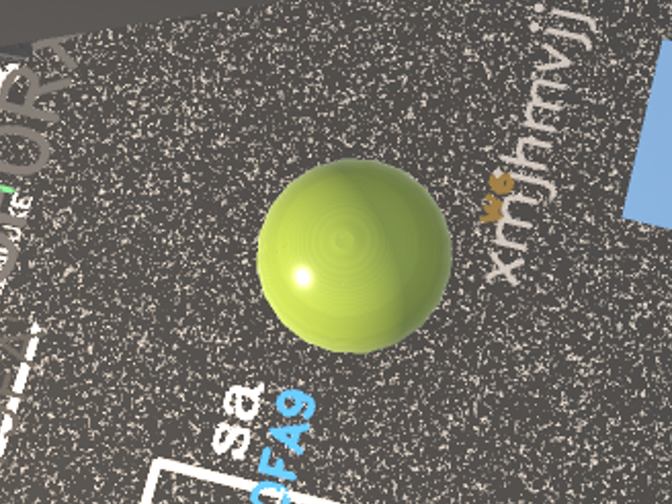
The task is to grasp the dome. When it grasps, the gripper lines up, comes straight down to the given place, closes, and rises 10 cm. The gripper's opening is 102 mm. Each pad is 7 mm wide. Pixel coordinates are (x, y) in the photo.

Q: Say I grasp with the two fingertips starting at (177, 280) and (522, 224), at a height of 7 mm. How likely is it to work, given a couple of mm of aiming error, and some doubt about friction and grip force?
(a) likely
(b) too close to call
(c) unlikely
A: a
